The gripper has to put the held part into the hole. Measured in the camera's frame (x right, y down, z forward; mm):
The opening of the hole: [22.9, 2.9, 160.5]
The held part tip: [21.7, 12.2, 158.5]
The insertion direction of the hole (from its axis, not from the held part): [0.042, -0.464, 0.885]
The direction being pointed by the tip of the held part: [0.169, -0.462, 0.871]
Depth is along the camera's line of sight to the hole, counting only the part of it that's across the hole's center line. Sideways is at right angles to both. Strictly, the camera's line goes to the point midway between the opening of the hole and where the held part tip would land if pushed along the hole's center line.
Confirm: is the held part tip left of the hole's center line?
Yes
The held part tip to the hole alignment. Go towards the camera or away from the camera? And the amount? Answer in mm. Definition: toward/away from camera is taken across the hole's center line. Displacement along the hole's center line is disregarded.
Towards, 6.9 mm
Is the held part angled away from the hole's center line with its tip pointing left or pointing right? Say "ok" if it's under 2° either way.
Right
